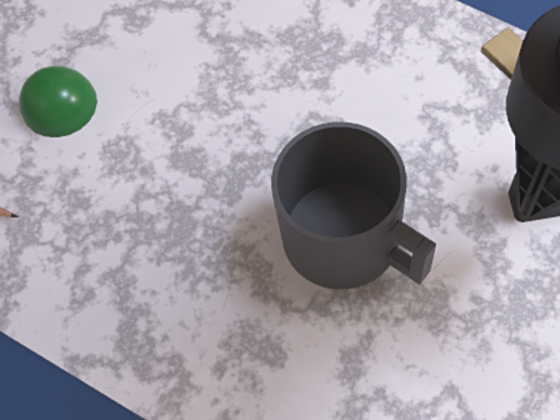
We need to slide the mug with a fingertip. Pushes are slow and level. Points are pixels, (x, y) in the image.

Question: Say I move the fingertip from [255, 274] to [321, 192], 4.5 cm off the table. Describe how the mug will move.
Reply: It slides, and turns clockwise by about 25° (seen from above).
